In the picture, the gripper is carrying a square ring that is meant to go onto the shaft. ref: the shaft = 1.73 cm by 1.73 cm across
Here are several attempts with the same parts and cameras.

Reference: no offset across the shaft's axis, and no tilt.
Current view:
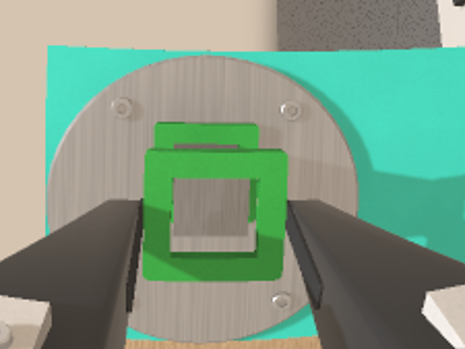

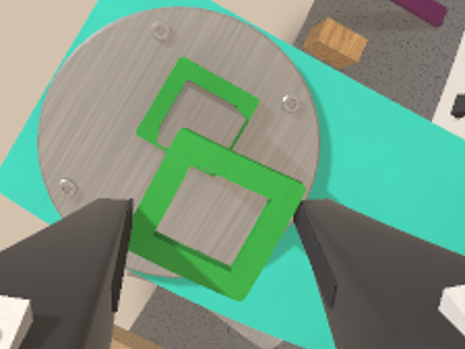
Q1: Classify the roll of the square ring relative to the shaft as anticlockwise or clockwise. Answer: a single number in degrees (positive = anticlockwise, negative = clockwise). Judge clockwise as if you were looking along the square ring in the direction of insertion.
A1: 3
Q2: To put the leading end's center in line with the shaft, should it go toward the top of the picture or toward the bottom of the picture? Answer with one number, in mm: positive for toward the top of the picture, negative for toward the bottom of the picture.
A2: 14.3
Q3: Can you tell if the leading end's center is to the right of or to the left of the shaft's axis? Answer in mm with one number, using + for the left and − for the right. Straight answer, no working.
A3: -1.2
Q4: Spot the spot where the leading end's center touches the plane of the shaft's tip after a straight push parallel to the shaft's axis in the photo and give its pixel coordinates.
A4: [205, 182]

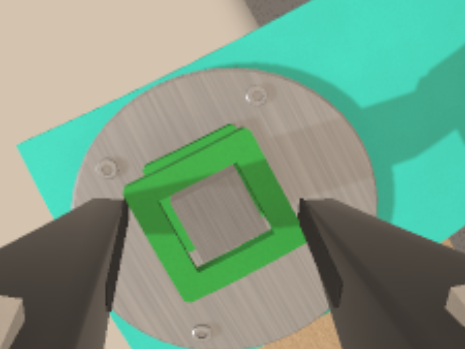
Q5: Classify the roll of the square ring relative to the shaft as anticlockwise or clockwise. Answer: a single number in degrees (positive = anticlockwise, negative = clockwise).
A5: 0
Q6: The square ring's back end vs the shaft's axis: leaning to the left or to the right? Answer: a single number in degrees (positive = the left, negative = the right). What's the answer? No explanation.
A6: -2
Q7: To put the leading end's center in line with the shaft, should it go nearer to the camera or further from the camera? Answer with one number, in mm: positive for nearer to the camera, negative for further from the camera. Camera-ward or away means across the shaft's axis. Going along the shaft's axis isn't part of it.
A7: -4.5
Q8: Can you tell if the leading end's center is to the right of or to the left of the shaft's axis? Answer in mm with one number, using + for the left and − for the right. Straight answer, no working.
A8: 0.8
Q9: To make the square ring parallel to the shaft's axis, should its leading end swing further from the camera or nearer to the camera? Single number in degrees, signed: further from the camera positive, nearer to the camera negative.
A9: -2
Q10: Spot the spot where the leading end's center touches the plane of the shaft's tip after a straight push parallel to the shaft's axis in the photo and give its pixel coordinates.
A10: [211, 201]
